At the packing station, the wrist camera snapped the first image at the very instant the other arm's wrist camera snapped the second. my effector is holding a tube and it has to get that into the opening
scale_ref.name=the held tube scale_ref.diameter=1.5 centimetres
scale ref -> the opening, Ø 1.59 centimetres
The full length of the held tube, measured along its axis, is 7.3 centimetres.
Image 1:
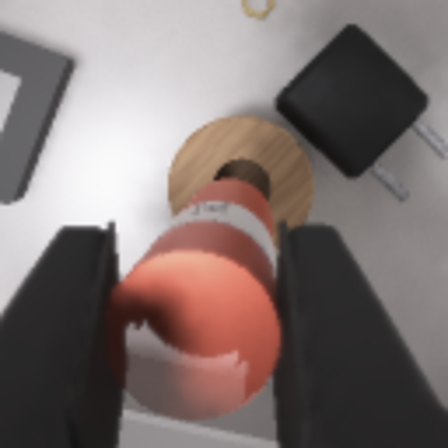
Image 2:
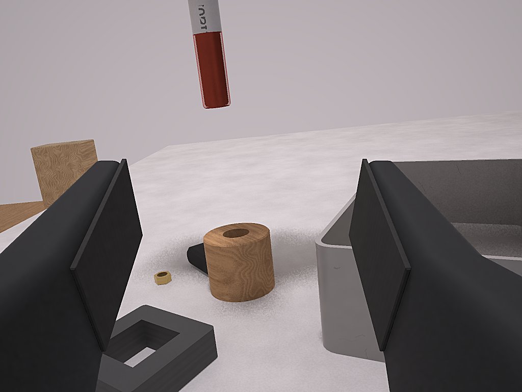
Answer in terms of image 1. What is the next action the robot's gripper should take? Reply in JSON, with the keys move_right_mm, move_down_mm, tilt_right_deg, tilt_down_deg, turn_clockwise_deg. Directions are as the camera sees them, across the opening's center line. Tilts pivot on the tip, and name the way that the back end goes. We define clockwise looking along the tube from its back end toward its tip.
{"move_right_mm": 4.6, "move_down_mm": 0.3, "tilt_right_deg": 4, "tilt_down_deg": -1, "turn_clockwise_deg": 0}
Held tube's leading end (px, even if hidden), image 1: (229, 220)
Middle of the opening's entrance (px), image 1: (241, 188)
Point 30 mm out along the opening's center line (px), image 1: (246, 198)
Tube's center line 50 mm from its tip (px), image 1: (209, 280)
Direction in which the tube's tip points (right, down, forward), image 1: [0.06, -0.23, 0.97]
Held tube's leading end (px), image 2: (217, 106)
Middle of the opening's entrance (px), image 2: (236, 233)
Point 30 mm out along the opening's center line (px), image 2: (229, 183)
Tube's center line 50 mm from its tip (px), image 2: (203, 5)
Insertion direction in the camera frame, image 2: [0.11, 0.96, 0.25]
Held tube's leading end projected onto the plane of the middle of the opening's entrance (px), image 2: (233, 235)
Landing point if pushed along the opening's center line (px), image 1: (224, 187)
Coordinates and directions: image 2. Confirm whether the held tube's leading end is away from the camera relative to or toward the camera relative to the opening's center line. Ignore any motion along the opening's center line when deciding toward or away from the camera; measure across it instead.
Toward
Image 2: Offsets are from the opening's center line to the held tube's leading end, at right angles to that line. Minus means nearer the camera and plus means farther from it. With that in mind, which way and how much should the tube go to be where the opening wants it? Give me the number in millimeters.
+4.3 mm
